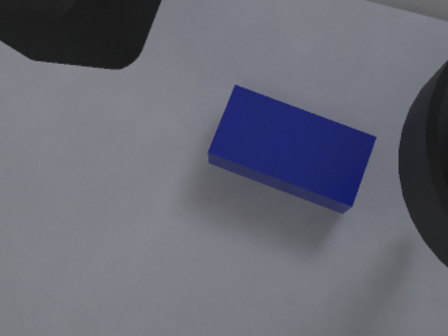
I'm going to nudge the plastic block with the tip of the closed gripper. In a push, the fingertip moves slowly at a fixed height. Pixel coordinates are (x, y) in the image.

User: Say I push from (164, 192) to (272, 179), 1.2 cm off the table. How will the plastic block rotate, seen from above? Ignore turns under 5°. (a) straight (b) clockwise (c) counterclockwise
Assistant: a
